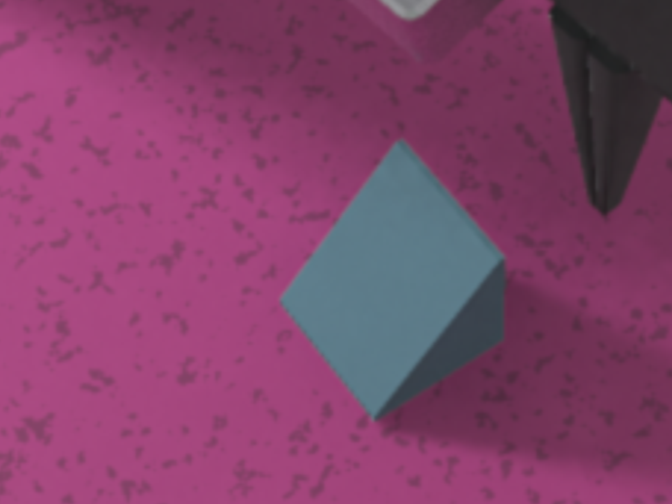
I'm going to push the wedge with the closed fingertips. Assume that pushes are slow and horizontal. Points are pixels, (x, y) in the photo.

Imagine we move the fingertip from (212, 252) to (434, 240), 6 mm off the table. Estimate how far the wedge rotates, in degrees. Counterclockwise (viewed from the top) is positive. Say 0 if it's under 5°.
-30
